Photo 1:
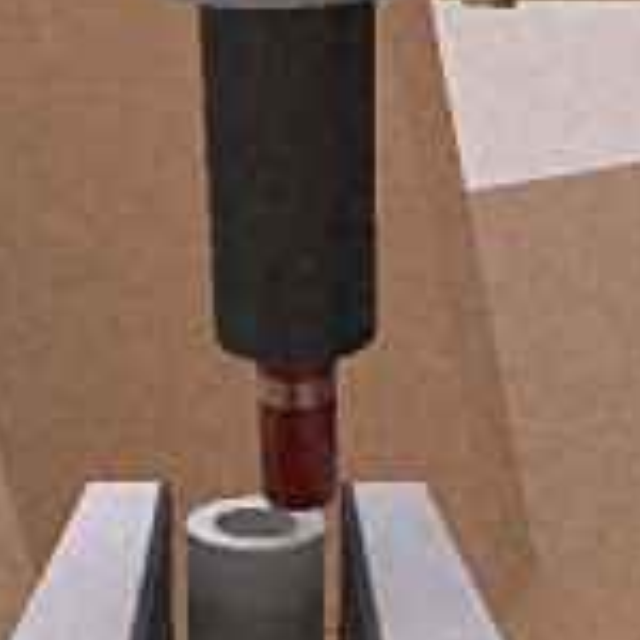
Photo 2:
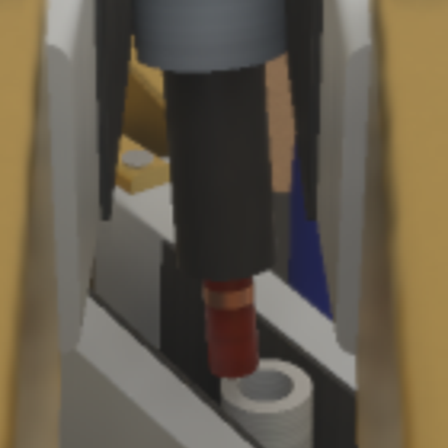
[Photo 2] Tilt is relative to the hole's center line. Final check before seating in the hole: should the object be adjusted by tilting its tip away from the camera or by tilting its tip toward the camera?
It should be adjusted by tilting its tip 7° away from the camera.
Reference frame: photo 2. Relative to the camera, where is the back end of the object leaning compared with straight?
Away from the camera
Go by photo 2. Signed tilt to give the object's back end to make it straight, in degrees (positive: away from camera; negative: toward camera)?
-7°
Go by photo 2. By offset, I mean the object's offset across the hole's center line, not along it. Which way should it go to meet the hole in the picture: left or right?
Right
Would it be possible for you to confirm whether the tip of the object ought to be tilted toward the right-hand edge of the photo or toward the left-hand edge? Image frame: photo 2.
It ought to be tilted toward the left-hand edge.
